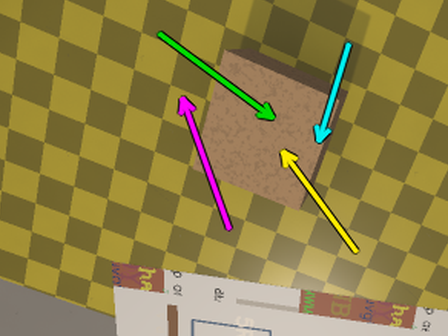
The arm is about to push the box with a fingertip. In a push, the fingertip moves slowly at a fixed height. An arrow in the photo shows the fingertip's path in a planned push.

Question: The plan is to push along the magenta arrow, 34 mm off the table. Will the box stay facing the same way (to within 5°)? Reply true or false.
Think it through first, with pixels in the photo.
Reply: The push goes from (229, 228) to (183, 99).
In the photo, it goes mostly up.
The center of mass is at (274, 128). Projected to the push's height, it's at (269, 131).
The push's line passes left of the center of mass.
Pushing up, left of the center of mass, turns it clockwise.
Answer: false
